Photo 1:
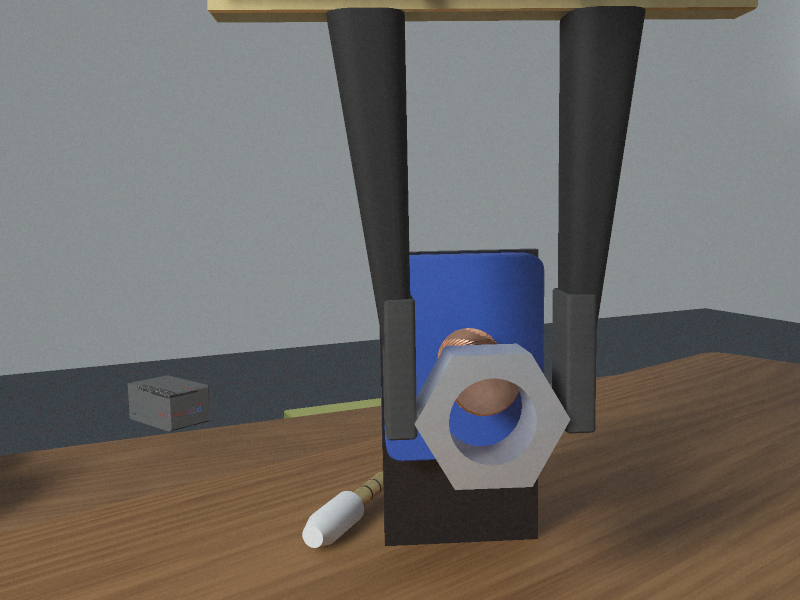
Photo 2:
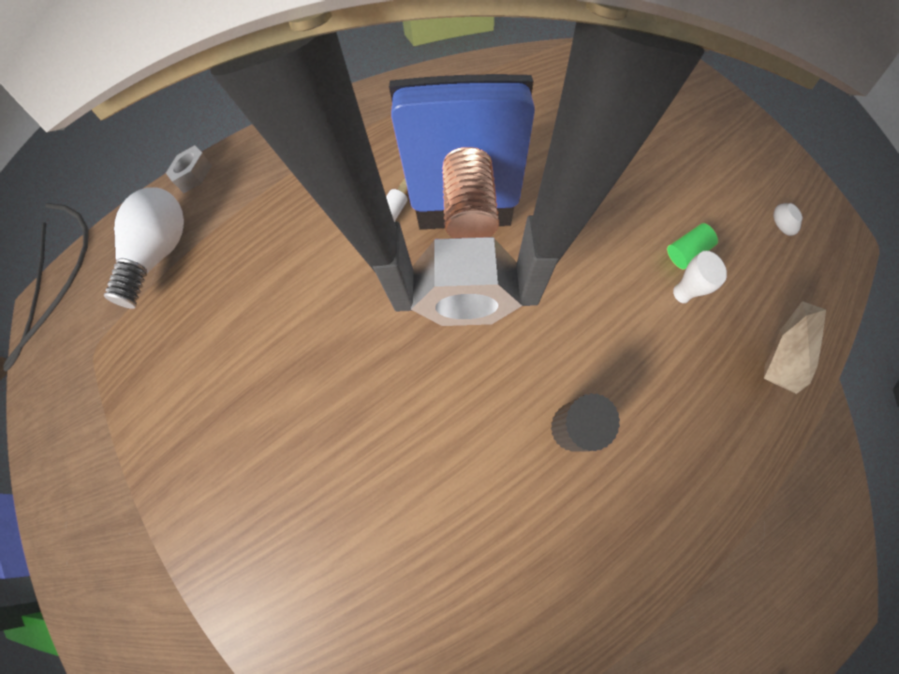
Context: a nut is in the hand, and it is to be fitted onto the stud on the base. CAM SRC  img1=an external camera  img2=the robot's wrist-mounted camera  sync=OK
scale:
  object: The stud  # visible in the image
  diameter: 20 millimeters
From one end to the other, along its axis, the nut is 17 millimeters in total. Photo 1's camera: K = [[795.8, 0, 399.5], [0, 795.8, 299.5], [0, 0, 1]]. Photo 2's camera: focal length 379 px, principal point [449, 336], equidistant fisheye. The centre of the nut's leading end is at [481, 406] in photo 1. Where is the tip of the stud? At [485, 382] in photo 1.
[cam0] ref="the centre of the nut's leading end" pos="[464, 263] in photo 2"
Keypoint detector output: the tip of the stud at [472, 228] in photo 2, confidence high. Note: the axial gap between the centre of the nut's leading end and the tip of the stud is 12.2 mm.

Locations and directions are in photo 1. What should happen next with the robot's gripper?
Swing the nut's back end 2 degrees down in the image, pivoting on its leading end. Move the nut 3 mm right and 3 mm up in the image. Then push it straight on.
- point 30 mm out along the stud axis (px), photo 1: [507, 411]
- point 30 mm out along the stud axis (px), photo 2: [477, 306]
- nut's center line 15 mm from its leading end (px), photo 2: [466, 302]
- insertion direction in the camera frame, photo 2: [-0.03, -0.95, 0.30]
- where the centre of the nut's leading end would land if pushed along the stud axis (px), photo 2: [463, 234]
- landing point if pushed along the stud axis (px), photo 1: [474, 394]
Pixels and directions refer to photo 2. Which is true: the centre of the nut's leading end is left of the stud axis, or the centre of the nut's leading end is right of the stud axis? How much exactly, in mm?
left, 3 mm
